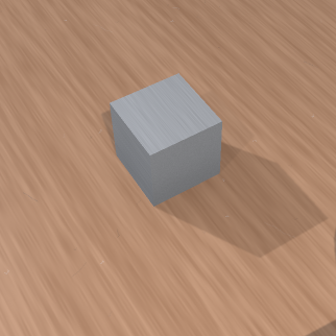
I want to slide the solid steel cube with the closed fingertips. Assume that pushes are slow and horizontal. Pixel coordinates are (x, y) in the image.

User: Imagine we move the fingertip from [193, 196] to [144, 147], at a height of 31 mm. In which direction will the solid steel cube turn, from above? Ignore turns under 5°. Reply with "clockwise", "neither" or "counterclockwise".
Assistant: clockwise
